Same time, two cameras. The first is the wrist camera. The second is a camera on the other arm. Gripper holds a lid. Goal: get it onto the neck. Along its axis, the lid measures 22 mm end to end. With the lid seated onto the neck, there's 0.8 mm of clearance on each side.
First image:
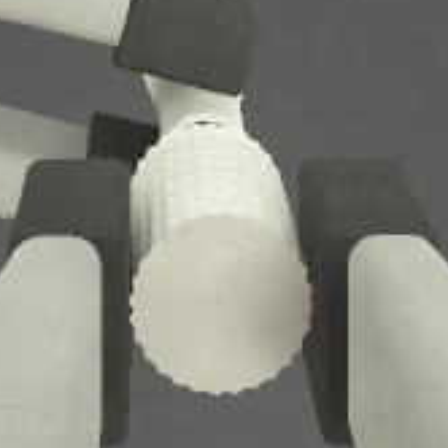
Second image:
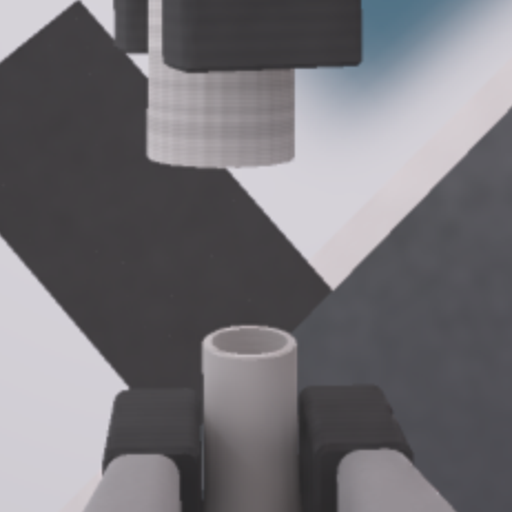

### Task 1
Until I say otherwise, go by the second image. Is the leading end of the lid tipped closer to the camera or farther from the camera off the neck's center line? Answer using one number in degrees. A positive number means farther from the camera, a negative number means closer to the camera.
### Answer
-2

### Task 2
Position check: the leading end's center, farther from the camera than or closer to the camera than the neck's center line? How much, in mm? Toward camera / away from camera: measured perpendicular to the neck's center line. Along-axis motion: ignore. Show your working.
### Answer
The second image: leading end at (221, 156), neck at (249, 340)
The first image: leading end at (206, 199), neck at (204, 156)
Let g be the gap along the axis, d the offset away from the second image's camera, and s the offset to the right in the second image
s ≈ -2.9 mm
In the second image it looks 19.7 mm out along the axis: 0.94 g + 0.33 d = 19.7
In the first image it looks -0.4 mm across the axis (right is positive): 0.92 d - 0.4 s = -0.4
Solving: g = 21.6 mm, d = -1.7 mm
Answer: Closer, 1.7 mm

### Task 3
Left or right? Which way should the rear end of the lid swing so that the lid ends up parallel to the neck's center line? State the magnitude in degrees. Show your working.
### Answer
Leading end at (221, 156)
10 mm back along its center line: (221, 68)
If it were straight, that would be at (219, 68)
The difference has a component of 2.0 px right
At about 8.84 px/mm, that's 2.0 / 8.84 = 0.2 mm
Its rear end leans asin(0.2 / 10) = 1° that way, so its leading end points left
Answer: Left, 1°
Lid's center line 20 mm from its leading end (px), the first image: (219, 294)
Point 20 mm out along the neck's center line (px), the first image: (212, 224)
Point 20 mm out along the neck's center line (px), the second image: (246, 166)
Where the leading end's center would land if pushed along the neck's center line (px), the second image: (223, 346)
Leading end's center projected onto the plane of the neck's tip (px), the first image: (198, 130)
